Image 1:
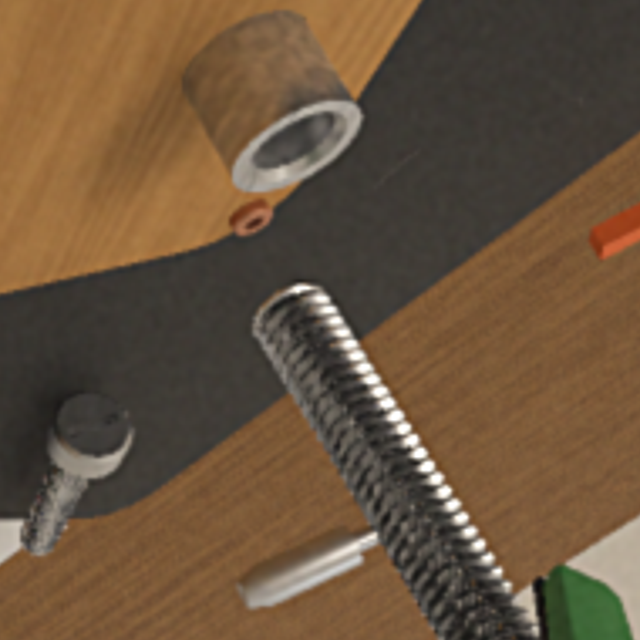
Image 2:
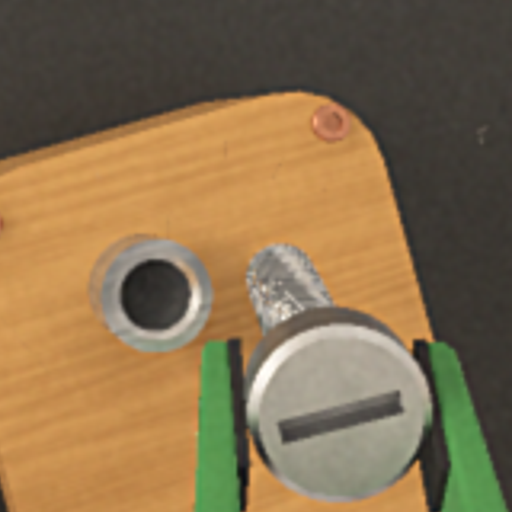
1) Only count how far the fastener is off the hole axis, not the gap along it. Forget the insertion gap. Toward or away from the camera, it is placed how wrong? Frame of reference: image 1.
Too far away from the camera
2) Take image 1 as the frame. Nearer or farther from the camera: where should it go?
nearer
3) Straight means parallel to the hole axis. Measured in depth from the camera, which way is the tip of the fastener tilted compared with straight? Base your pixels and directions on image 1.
Away from the camera
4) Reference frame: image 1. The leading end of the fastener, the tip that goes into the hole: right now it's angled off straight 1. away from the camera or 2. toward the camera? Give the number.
1
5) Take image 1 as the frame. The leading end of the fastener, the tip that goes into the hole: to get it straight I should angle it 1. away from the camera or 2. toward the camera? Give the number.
2
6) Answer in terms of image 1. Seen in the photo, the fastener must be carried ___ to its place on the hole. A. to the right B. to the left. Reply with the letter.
A
